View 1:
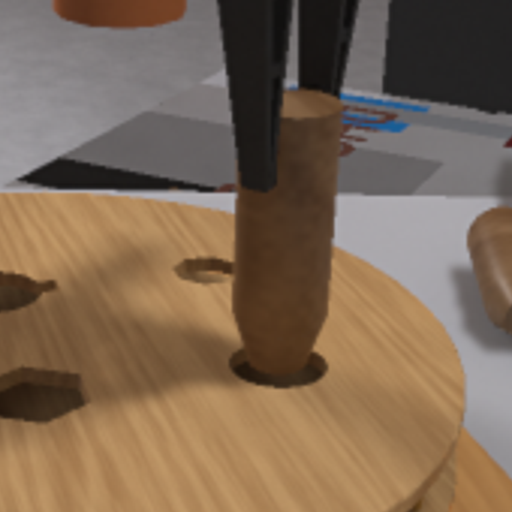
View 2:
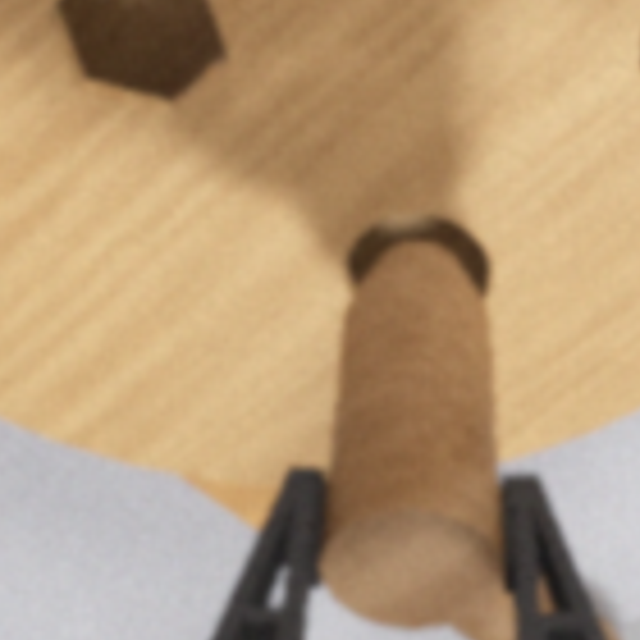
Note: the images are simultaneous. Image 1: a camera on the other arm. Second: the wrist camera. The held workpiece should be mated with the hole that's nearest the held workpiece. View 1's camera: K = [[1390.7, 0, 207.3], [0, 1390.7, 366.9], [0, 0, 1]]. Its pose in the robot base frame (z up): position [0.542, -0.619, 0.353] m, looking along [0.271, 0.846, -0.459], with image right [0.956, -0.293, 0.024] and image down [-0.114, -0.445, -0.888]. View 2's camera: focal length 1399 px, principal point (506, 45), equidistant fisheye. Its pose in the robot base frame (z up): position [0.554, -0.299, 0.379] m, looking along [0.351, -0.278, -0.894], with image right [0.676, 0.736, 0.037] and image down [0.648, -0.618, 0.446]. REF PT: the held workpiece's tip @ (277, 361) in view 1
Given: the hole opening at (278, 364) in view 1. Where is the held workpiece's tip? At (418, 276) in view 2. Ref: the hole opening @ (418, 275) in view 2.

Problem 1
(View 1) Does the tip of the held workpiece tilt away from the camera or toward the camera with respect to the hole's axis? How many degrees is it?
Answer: 0°
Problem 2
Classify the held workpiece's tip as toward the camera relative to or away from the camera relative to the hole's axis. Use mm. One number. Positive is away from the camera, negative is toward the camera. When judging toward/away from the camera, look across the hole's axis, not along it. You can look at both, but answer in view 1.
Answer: +0.1
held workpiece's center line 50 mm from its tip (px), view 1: (289, 126)
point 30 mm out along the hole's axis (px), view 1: (285, 228)
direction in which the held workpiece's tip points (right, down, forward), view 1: [-0.03, 0.89, 0.46]
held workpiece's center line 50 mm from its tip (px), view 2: (412, 541)
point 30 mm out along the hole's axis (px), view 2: (414, 419)
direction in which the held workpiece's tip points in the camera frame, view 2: [-0.04, -0.45, 0.89]
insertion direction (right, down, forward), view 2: [-0.04, -0.45, 0.89]
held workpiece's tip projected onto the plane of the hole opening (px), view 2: (418, 273)
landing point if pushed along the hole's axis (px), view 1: (276, 364)
